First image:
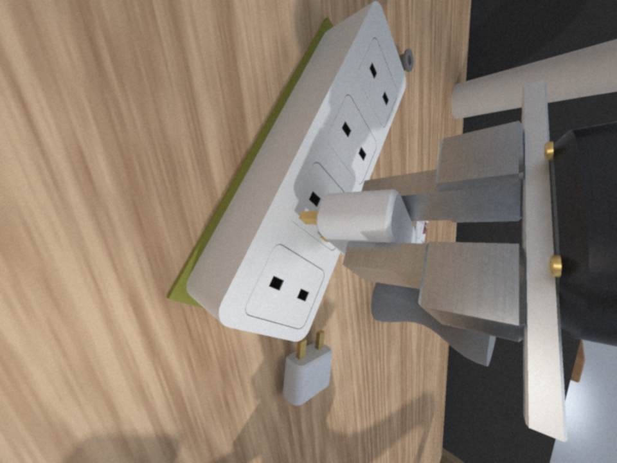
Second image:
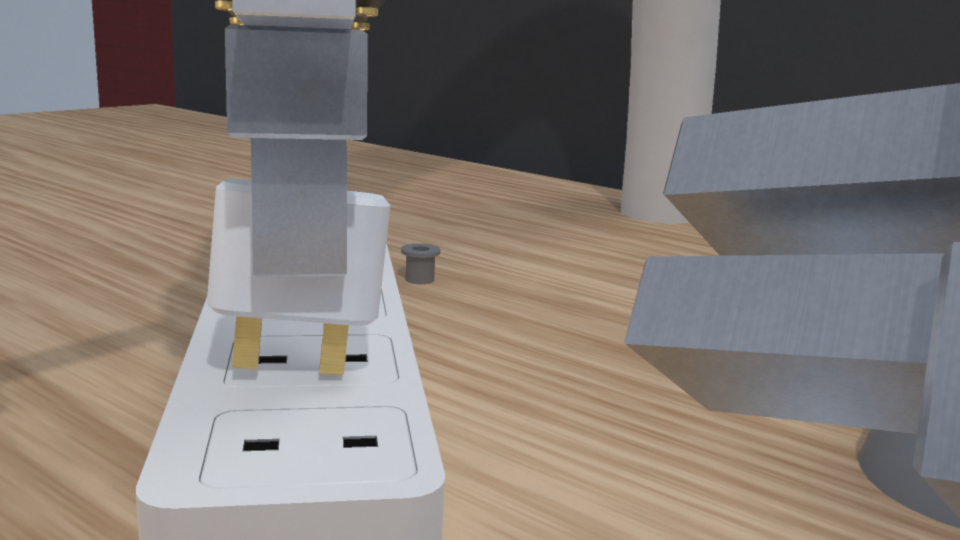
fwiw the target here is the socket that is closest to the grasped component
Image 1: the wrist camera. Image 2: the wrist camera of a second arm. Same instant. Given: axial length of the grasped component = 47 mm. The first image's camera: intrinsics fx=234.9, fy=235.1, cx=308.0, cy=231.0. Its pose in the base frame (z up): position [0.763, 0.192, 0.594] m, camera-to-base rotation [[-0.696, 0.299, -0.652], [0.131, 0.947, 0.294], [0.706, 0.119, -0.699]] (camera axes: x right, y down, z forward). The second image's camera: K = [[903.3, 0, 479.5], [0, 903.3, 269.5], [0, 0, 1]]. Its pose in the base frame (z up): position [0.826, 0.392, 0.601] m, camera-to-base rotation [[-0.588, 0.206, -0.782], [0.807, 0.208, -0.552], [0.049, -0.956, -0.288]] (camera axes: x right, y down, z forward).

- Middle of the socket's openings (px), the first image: (325, 209)
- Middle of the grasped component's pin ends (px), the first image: (313, 227)
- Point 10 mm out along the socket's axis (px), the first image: (339, 210)
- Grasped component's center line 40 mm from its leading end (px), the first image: (387, 231)
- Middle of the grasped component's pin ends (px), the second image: (288, 370)
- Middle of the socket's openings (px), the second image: (313, 358)
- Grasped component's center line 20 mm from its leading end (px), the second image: (295, 294)
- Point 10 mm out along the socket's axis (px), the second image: (313, 325)
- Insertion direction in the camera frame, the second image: [-0.05, 0.96, 0.29]
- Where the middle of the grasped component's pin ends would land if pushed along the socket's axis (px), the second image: (288, 381)
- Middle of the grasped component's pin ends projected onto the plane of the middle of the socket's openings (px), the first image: (309, 227)
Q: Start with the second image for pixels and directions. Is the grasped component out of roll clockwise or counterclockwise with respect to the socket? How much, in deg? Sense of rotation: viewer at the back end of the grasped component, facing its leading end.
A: 0.0°
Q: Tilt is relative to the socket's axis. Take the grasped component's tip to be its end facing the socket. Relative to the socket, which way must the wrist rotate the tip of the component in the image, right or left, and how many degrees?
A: Right, 5.7 degrees
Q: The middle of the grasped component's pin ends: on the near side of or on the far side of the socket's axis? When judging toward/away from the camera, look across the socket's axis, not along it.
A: Near side
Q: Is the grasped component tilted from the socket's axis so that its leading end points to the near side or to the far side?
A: Near side
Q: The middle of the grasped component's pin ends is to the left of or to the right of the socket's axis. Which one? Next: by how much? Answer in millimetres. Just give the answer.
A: Left, 7 mm
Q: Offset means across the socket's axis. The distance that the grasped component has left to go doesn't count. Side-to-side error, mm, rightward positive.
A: -7 mm
